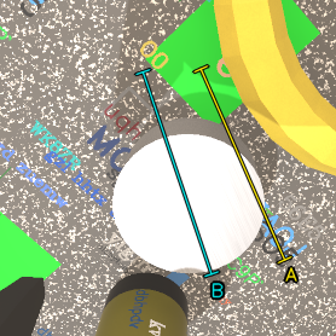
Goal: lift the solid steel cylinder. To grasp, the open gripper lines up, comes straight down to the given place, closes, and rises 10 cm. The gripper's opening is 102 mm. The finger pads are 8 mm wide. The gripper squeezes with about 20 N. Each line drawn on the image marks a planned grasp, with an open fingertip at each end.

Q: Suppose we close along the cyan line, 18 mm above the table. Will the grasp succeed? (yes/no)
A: yes
